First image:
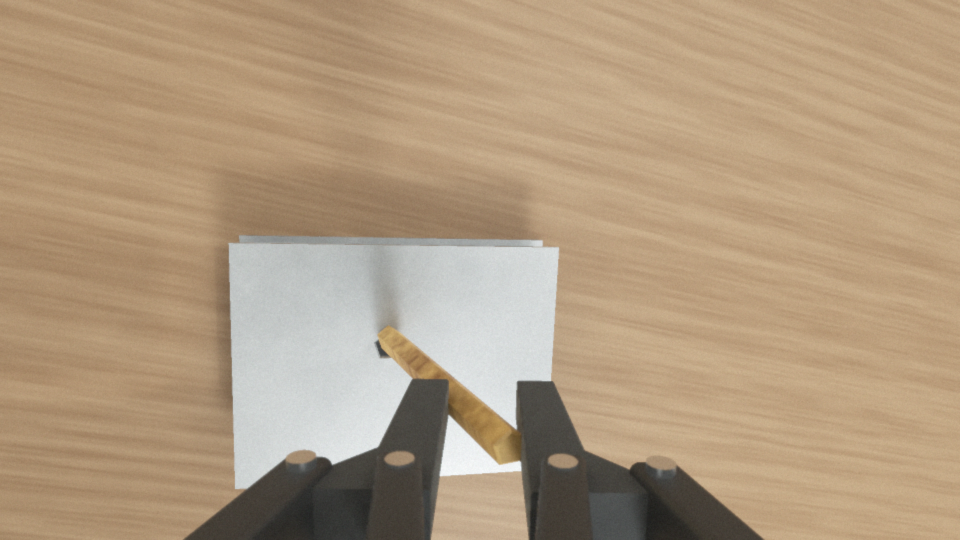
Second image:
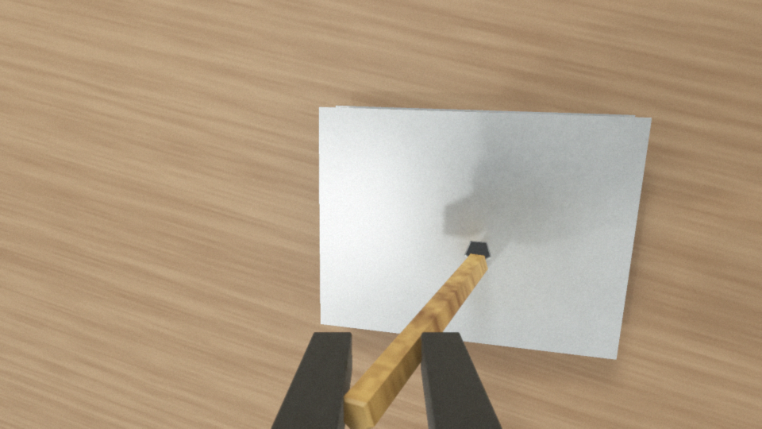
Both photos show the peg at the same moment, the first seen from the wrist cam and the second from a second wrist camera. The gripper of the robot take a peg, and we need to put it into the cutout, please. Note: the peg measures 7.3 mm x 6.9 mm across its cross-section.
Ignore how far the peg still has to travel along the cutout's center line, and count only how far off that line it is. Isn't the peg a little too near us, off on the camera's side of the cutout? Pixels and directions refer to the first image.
Yes
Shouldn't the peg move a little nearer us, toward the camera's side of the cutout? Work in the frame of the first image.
No
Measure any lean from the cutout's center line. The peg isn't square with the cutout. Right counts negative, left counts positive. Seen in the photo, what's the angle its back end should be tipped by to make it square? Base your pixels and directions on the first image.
12°
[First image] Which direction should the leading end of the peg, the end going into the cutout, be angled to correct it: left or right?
right
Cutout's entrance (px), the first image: (388, 346)
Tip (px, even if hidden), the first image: (388, 336)
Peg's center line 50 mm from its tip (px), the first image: (445, 389)
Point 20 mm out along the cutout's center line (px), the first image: (392, 367)
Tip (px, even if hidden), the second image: (477, 263)
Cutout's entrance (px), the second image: (477, 252)
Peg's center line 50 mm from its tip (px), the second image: (423, 330)
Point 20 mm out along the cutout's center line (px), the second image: (475, 273)
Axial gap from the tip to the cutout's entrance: 0.08 cm
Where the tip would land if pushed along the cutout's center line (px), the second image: (477, 262)
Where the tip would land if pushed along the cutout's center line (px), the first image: (388, 336)
